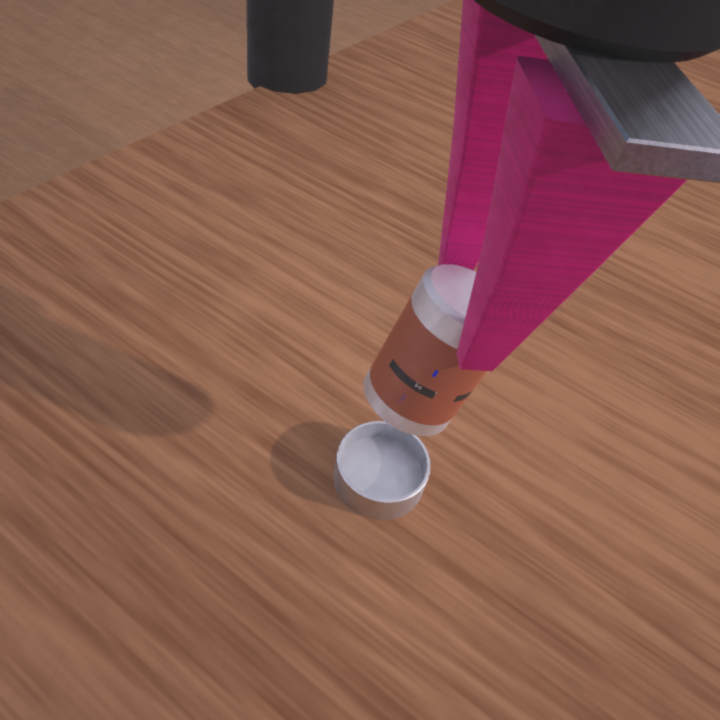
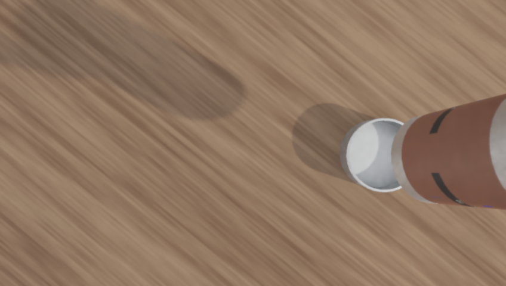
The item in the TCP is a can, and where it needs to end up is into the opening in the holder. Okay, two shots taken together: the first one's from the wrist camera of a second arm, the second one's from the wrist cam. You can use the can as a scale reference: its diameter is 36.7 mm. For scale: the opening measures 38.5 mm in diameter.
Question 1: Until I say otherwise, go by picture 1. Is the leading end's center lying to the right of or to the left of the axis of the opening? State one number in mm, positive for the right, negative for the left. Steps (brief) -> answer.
Leading end at (404, 402), opening at (384, 459)
Gap along the axis ≈ 41.1 mm
Pushed straight in, it lands at (388, 459)
Its miss has a component of 4.0 px to the right
Scale that way ≈ 2.29 px/mm
Offset = 4.0 / 2.29 = 1.7 mm
Answer: +1.7

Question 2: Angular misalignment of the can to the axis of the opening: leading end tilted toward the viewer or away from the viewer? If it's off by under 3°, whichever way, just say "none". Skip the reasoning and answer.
toward

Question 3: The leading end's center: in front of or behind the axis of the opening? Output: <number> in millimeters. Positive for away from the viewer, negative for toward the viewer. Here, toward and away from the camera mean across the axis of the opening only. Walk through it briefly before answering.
Picture 1: leading end at (404, 402), opening at (384, 459)
Picture 2: leading end at (425, 159), opening at (384, 155)
Let g be the gap along the axis, d the offset away from picture 1's camera, and s the offset to the right in picture 1
s ≈ 1.7 mm
In picture 1 it looks 23.3 mm out along the axis: 0.55 g + 0.83 d = 23.3
In picture 2 it looks -0.4 mm across the axis (down is positive): -0.98 d + 0.2 s = -0.4
Solving: g = 41.2 mm, d = 0.8 mm
Answer: +0.8
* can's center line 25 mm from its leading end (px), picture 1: (434, 357)
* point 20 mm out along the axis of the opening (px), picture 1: (391, 433)
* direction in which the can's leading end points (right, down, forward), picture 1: [-0.39, 0.70, 0.60]
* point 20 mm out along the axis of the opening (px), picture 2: (399, 156)
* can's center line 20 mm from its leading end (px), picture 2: (466, 155)
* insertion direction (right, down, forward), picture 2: [0.04, -0.01, 1.00]
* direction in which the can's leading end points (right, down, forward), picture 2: [-0.25, 0.11, 0.96]
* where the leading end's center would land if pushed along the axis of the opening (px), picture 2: (387, 154)
